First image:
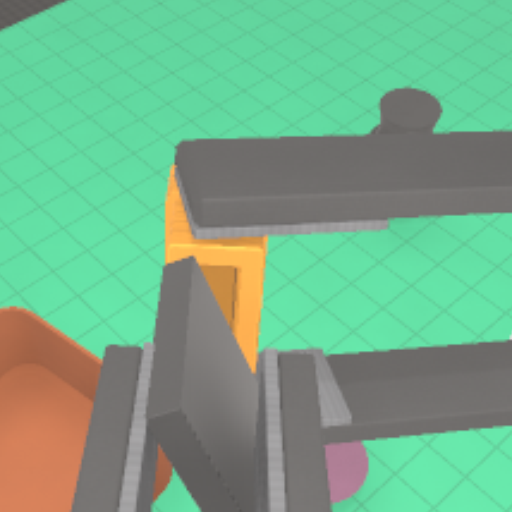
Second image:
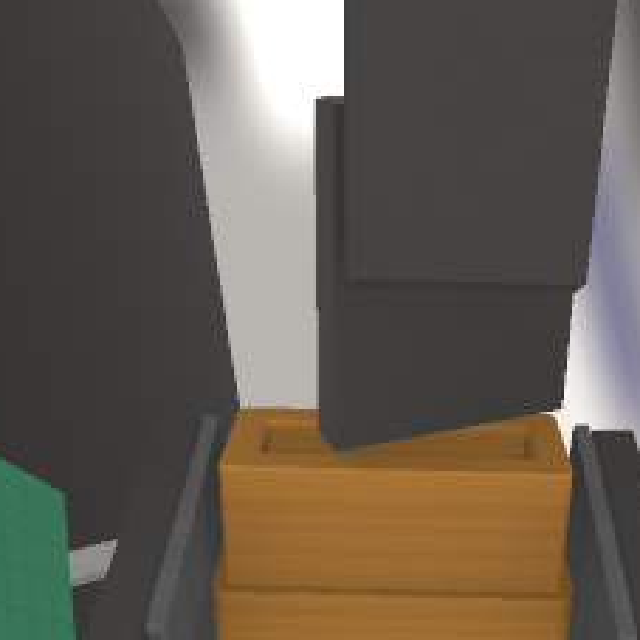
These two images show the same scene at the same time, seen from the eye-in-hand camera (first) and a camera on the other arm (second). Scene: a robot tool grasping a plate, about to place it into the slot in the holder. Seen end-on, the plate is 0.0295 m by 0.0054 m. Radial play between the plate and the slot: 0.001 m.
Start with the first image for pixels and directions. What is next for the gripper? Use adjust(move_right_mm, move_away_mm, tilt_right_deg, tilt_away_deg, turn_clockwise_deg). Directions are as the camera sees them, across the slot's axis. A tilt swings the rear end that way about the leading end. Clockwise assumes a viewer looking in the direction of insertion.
adjust(-0.2, 5.5, 0, 0, 25)
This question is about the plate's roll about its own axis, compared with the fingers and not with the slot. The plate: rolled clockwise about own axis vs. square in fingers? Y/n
No
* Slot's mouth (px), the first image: (211, 343)
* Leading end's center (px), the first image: (213, 327)
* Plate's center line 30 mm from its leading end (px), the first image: (208, 451)
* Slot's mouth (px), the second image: (397, 438)
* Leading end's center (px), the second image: (443, 421)
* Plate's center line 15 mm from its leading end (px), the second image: (449, 300)
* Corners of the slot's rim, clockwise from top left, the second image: (268, 421), (526, 427), (533, 456), (259, 449)
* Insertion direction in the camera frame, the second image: [-0.03, 0.91, 0.42]
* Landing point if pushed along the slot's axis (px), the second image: (442, 440)
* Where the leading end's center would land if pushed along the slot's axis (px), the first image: (213, 318)
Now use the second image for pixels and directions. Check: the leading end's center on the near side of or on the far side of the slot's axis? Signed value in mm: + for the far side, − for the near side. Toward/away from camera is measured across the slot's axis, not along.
-0.1
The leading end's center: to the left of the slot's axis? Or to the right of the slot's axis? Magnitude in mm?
Right, 5.5 mm
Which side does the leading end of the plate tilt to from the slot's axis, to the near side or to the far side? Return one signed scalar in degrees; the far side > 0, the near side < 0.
0
